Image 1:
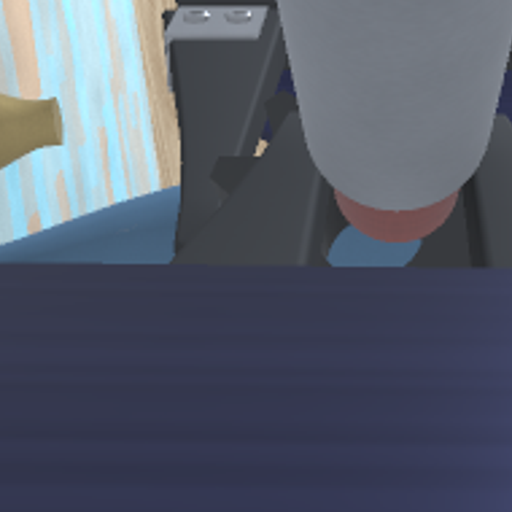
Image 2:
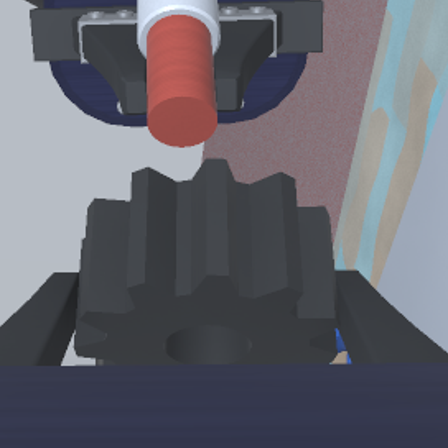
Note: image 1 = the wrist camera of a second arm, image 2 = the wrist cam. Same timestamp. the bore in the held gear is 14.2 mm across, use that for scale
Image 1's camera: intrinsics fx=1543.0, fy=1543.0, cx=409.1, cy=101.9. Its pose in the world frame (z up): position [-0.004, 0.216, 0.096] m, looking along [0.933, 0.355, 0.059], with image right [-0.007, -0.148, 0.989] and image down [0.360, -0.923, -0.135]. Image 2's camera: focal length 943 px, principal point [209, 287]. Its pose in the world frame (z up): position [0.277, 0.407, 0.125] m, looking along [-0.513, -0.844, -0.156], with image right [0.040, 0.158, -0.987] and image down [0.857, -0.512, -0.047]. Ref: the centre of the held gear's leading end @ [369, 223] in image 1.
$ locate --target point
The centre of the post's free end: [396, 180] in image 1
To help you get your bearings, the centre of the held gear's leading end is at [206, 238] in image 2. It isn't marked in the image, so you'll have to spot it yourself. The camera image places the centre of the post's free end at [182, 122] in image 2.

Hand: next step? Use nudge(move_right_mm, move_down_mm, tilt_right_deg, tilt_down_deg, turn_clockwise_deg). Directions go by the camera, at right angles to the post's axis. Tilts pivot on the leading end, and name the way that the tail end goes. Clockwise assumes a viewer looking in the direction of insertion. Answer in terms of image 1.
nudge(3.3, 1.5, -2, -4, 0)
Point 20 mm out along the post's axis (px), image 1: [395, 218]
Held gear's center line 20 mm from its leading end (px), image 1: [376, 262]
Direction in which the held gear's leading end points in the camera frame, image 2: [-0.01, -0.85, 0.53]
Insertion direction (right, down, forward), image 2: [-0.05, -0.81, 0.58]
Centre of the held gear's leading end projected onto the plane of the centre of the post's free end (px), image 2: [199, 116]
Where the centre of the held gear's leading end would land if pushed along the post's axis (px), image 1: [365, 167]

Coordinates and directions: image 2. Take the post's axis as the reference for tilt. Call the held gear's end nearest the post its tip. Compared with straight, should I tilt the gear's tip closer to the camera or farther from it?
Farther from the camera.
